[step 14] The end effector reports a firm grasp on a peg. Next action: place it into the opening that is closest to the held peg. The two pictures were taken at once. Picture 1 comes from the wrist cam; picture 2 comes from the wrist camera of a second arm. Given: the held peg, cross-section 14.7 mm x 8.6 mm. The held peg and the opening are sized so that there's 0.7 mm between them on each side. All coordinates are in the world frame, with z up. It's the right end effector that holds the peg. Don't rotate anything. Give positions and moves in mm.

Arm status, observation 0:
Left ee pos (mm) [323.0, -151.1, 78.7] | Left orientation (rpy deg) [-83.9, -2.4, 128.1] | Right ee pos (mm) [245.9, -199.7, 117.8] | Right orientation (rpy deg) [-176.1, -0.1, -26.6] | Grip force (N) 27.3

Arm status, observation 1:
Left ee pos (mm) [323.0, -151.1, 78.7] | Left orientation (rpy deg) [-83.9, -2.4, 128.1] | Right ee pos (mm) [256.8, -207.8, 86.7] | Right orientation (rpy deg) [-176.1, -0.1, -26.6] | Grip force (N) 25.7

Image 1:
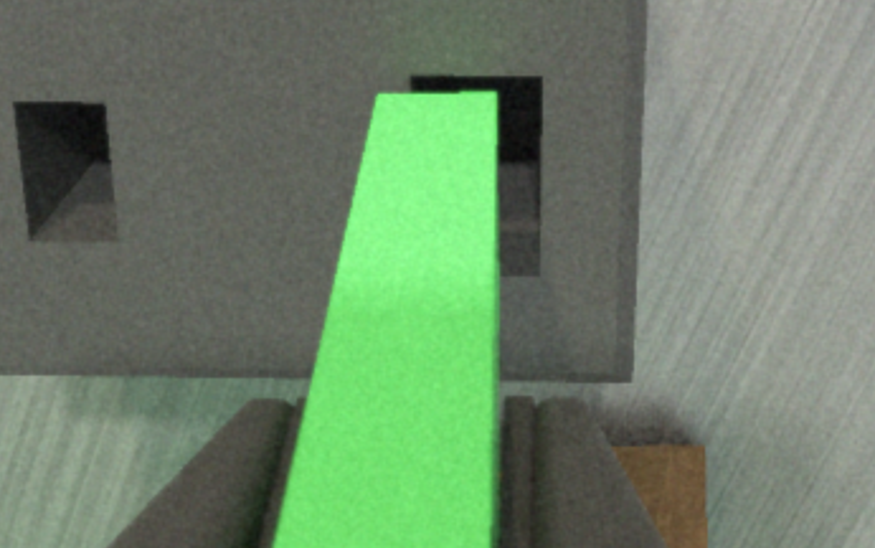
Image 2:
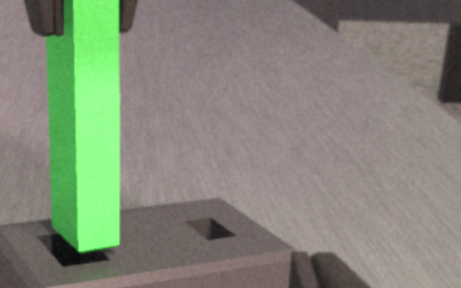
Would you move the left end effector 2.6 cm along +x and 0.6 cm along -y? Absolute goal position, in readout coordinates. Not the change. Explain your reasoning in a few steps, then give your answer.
Now at [323.0, -151.1, 78.7]
Move by [26.0, -6.0, 0.0]
x: 323.0 + 26.0 = 349.0
y: -151.1 - 6.0 = -157.1
z: 78.7 + 0.0 = 78.7
=> [349.0, -157.1, 78.7]
